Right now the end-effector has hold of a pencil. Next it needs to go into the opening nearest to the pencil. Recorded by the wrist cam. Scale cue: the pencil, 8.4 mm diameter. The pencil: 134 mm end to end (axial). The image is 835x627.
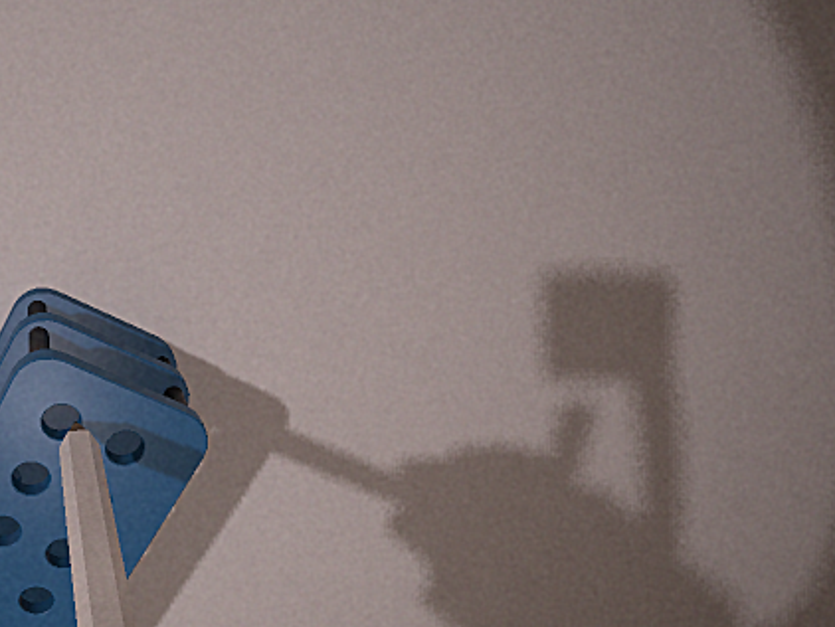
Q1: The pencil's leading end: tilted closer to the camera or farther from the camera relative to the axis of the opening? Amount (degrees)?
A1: 3.4° farther
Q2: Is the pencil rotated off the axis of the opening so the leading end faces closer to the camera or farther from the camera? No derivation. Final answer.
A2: farther
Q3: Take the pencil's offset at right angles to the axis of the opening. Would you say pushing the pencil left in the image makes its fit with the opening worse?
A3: No
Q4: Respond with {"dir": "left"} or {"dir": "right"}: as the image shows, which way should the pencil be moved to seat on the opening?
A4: {"dir": "left"}
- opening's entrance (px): [61, 422]
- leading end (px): [75, 423]
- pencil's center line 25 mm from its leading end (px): [83, 474]
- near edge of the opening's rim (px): [59, 404]
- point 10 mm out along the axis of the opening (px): [63, 443]
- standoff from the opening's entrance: 1.5 mm
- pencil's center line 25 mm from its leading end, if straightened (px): [83, 481]
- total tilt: 3.4°
